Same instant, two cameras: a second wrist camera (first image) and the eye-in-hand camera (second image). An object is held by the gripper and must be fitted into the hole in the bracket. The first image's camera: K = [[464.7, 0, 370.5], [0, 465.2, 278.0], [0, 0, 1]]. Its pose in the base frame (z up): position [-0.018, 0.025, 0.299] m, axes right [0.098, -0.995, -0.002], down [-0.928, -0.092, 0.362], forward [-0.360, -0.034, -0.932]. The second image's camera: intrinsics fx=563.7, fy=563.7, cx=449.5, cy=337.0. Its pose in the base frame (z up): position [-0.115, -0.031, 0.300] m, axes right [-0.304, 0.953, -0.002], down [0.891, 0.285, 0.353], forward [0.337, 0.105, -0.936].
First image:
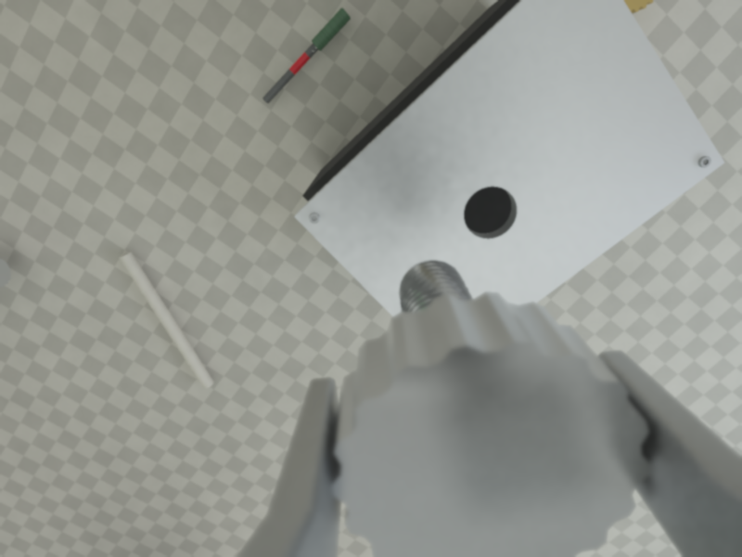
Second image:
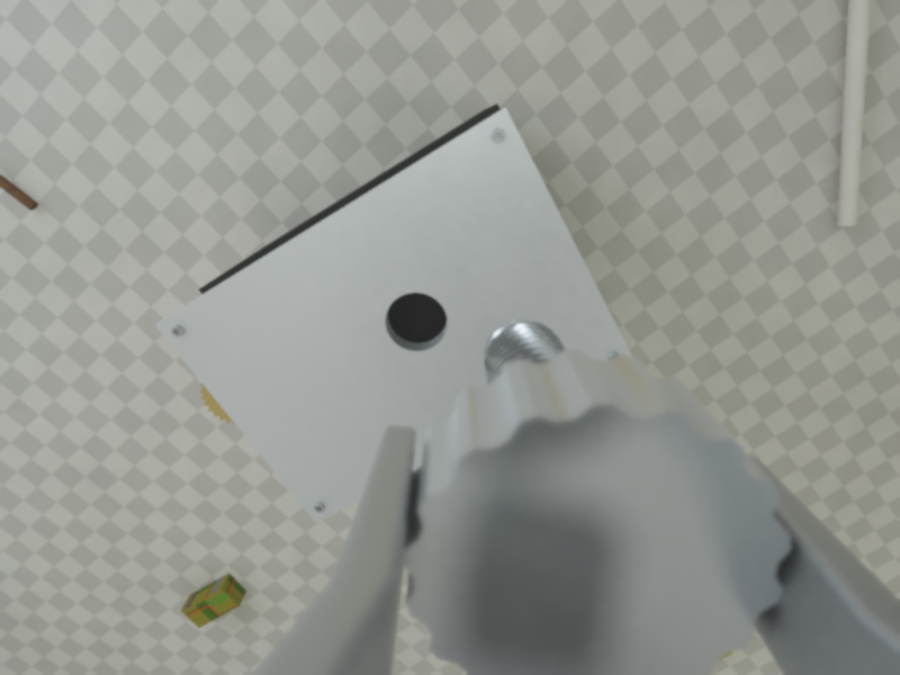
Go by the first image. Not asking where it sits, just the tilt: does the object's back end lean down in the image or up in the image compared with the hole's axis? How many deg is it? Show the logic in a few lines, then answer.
Tip at (431, 289)
50 mm back along its center line: (461, 387)
If it were straight, that would be at (460, 385)
The difference has a component of 2.0 px down in the image
At about 4.26 px/mm, that's 2.0 / 4.26 = 0.5 mm
Its back end leans asin(0.5 / 50) = 1° that way, so its tip points up in the image
Answer: 1 degree down
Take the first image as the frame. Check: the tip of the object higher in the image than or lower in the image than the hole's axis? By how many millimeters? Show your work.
Tip at (431, 289), hole at (490, 213)
Gap along the axis ≈ 44.6 mm
Pushed straight in, it lands at (417, 245)
Its miss has a component of 32.5 px down in the image
Scale that way ≈ 2.53 px/mm
Offset = 32.5 / 2.53 = 12.8 mm
Answer: 12.8 mm lower
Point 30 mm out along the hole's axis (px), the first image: (512, 234)
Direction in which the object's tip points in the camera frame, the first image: [0.00, -0.37, 0.93]
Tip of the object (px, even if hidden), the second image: (523, 355)
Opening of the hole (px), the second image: (416, 322)
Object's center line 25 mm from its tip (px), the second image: (537, 400)
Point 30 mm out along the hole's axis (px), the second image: (410, 358)
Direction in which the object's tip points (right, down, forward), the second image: [0.00, -0.34, 0.94]
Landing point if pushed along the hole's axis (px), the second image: (506, 302)
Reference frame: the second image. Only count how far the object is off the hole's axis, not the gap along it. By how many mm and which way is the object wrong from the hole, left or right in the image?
29.6 mm right
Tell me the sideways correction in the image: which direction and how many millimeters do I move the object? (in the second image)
Left, 29.6 mm
